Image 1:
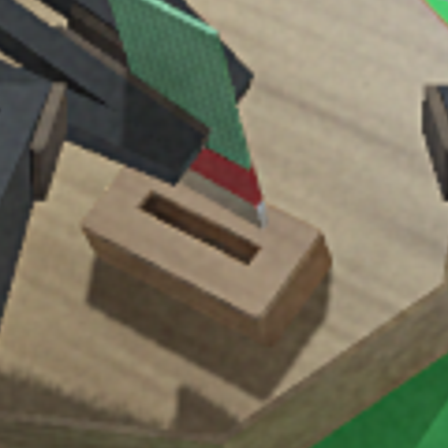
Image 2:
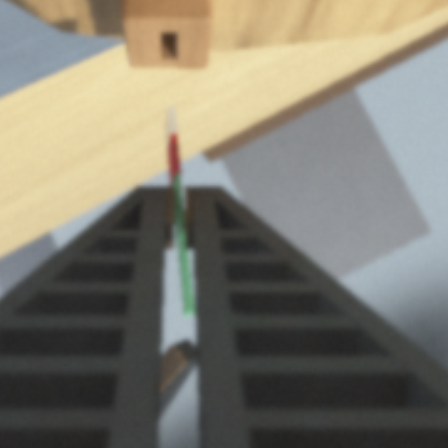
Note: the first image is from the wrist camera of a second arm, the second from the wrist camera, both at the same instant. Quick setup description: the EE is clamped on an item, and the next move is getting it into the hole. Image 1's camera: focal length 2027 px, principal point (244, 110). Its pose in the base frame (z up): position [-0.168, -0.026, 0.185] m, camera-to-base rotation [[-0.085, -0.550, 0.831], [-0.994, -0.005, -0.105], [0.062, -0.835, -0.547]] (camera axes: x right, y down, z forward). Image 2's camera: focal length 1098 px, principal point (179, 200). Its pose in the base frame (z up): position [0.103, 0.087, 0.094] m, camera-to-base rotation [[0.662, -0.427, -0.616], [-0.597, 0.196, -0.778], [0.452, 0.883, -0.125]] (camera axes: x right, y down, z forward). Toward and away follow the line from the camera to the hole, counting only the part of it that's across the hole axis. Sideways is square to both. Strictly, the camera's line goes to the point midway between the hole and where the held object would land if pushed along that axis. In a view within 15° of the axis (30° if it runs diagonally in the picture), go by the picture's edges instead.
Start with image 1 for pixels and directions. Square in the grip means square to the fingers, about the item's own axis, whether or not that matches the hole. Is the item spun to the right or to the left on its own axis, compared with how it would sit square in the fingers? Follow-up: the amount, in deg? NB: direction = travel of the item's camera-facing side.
3° left

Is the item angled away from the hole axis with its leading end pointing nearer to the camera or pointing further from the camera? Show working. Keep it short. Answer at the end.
If it were straight, the item would be seen about 35° from end-on
It's seen about 38° from end-on
Its tail end leans 38 - 35 = 3° further from the camera, so its leading end points nearer to the camera
Answer: nearer

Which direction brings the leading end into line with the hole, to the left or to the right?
left

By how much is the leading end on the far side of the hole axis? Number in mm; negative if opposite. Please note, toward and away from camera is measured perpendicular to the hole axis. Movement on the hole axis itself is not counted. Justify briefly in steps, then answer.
Image 1: leading end at (215, 197), hole at (198, 227)
Image 2: leading end at (169, 117), hole at (167, 47)
Let g be the gap along the axis, d the offset away from image 1's camera, and s the offset to the right in image 1
s ≈ 3.0 mm
In image 1 it looks 2.1 mm out along the axis: 0.56 g + 0.83 d - 0.01 s = 2.1
In image 2 it looks 10.7 mm out along the axis: 0.96 g - 0.23 d + 0.15 s = 10.7
Solving: g = 9.7 mm, d = -4.0 mm
Answer: -4.0

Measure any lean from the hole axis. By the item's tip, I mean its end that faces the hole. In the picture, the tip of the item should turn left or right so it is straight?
right

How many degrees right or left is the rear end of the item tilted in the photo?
5° right.
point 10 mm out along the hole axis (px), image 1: (175, 179)
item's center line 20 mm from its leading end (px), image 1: (179, 74)
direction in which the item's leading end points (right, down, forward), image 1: [0.16, 0.63, 0.76]
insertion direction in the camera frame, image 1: [0.22, 0.56, 0.80]
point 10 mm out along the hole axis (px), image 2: (167, 112)
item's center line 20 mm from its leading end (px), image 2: (182, 246)
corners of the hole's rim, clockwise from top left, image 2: (158, 32), (175, 32), (175, 60), (160, 60)
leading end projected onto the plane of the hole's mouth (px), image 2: (169, 56)
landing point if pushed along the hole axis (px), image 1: (235, 244)
